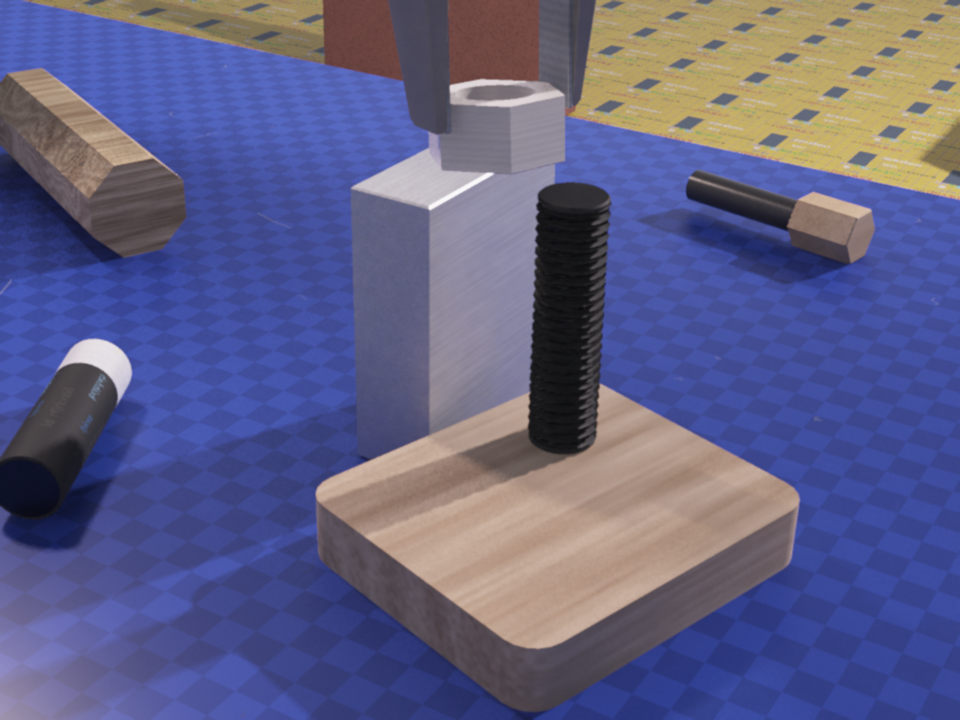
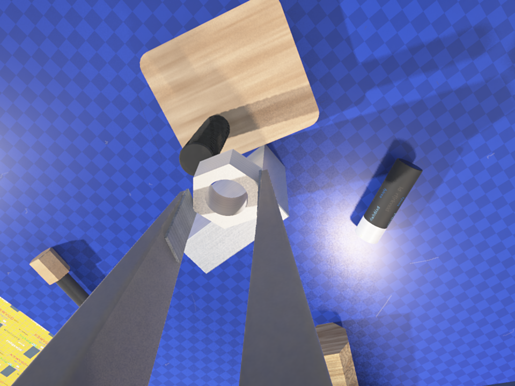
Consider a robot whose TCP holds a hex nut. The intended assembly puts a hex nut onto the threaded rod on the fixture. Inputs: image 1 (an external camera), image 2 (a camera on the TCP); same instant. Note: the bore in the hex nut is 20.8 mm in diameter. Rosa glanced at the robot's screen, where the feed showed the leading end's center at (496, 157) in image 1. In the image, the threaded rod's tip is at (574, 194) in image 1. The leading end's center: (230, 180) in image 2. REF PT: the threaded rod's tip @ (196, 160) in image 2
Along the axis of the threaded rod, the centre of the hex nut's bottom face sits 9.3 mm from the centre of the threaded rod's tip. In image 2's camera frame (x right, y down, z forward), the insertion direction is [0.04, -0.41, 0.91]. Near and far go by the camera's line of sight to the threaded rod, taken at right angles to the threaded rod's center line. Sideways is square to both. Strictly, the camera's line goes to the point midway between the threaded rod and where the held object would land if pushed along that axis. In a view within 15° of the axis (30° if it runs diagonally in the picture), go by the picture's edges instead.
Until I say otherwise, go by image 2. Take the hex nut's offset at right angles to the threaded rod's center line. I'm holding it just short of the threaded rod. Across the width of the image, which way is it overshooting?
To the right.
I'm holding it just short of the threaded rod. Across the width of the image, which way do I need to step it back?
To the left.
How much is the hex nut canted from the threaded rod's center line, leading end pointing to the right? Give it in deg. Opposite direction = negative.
-3.5
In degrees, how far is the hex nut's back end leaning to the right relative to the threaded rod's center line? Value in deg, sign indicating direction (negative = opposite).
+3.5
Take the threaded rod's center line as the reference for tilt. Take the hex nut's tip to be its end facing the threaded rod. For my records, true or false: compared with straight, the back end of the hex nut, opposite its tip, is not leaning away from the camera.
False
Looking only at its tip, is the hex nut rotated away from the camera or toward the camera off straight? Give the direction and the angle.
Toward the camera, 6.6°
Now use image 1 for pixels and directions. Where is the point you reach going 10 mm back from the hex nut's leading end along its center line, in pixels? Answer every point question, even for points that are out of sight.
(495, 119)
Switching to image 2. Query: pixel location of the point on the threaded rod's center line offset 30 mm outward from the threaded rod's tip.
(183, 181)
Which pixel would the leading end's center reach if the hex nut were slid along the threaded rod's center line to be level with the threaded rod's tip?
(232, 174)
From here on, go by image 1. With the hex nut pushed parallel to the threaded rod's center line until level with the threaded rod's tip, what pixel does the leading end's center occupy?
(495, 191)
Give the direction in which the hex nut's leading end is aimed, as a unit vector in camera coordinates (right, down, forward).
[0.03, 0.93, 0.36]
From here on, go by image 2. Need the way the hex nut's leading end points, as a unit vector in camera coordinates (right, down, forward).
[0.04, -0.52, 0.85]
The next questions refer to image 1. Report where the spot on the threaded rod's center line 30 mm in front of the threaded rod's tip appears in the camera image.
(579, 83)
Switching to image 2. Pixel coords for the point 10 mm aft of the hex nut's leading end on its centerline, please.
(228, 190)
